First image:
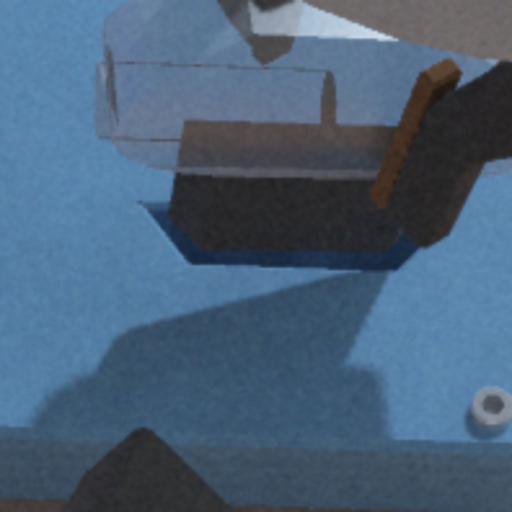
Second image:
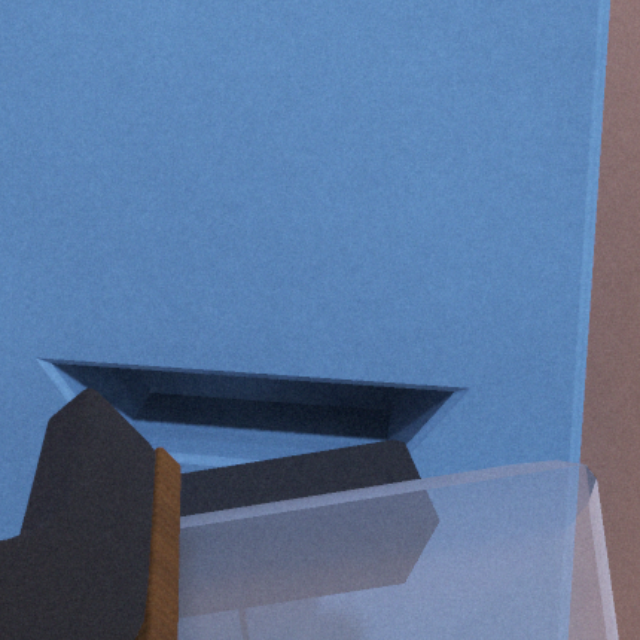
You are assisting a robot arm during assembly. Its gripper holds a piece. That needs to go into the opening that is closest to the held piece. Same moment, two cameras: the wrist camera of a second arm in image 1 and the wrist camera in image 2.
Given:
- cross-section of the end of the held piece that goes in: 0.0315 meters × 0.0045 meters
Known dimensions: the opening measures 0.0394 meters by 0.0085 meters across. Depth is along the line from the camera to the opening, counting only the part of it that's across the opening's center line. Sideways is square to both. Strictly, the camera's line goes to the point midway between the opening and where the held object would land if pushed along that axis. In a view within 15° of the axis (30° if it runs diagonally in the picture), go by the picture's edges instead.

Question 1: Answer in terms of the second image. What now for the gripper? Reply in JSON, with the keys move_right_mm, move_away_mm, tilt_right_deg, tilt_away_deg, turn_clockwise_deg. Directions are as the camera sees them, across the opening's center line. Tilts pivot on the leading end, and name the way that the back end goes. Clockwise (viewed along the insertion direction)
{"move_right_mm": -1.7, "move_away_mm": -3.7, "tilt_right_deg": -9, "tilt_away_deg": 8, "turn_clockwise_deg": 10}
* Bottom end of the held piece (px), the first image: (293, 237)
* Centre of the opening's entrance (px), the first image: (294, 238)
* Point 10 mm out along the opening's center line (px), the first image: (292, 192)
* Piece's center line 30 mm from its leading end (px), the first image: (336, 76)
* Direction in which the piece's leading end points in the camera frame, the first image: [-0.25, 0.57, 0.79]
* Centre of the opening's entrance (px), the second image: (244, 421)
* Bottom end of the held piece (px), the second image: (237, 487)
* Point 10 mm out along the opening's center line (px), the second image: (226, 463)
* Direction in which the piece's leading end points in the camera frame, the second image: [0.02, -0.13, 0.99]
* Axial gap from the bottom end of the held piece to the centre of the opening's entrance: 6 mm
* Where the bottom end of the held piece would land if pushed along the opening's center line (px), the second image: (247, 460)
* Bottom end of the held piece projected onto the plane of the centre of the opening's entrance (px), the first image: (295, 264)
